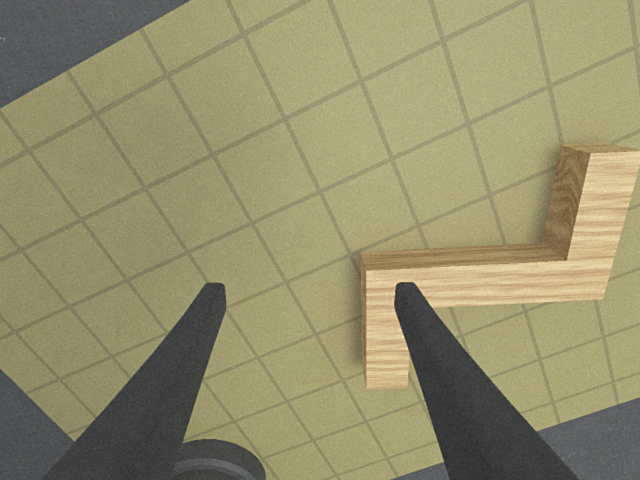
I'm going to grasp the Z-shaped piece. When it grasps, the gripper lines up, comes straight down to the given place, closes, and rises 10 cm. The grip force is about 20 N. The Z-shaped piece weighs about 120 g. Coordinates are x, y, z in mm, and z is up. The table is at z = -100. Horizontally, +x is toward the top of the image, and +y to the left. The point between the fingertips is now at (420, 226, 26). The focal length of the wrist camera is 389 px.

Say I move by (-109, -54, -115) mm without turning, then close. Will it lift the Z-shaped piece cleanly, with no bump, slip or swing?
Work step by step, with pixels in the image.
Open fingertips: (354, 345) and (427, 345)
Their height above the table: 11 mm
Way in: clear.
The fingers overlap it by 16 mm from their tips.
Width at the pads: 28 mm
Once gripped, the pads press on it about 5° from head-on.
Weight: about 120 g
Center of mass: (478, 274), 78 mm horizontally from the middle of where it's gripped
The pads can hold that.
Answer: Yes.

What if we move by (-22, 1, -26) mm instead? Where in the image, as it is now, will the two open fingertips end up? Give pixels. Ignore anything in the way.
(243, 311) and (375, 311)

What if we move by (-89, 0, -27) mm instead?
(256, 435) and (367, 434)

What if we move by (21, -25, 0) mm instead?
(308, 228) and (488, 228)

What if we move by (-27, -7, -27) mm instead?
(265, 318) and (394, 317)
